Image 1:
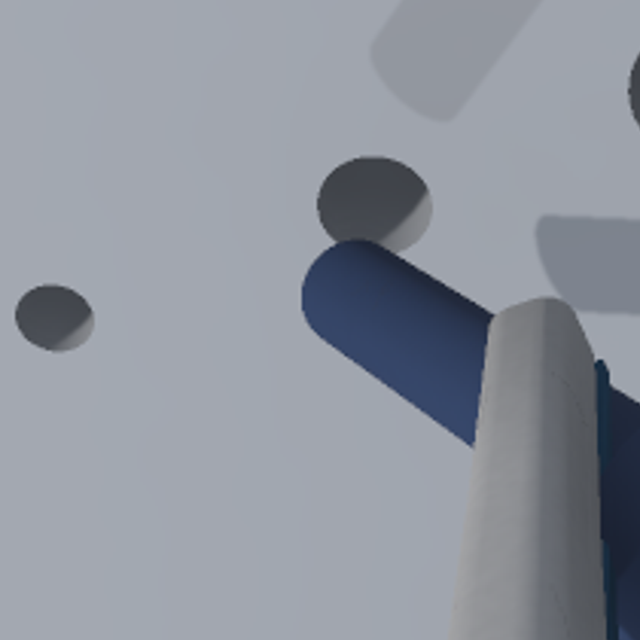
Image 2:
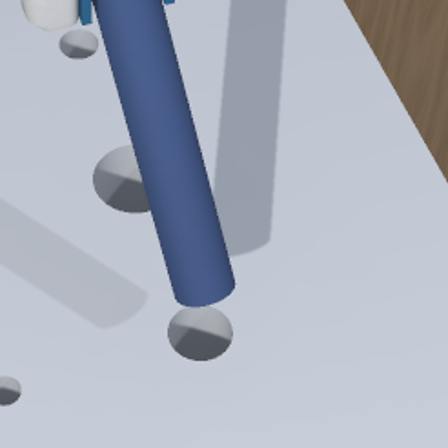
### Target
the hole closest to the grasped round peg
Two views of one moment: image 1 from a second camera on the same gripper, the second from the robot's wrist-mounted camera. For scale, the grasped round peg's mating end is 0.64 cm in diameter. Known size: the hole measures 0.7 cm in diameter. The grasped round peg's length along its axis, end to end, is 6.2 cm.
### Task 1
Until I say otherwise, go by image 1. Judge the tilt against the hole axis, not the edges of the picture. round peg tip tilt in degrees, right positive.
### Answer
-22

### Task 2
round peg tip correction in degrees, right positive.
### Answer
22

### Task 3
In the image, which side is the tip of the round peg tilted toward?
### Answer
Left

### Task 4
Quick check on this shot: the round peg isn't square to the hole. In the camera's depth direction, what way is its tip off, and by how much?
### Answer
Away from the camera, 20°

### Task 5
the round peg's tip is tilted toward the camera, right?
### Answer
no

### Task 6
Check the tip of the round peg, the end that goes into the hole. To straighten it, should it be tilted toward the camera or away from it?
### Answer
Toward the camera

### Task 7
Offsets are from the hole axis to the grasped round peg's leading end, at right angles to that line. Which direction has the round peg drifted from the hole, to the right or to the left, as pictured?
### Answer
It has drifted to the left.

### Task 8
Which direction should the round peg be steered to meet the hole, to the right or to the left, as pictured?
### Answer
It should be steered to the right.

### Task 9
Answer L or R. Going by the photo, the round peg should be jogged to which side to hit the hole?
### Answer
R
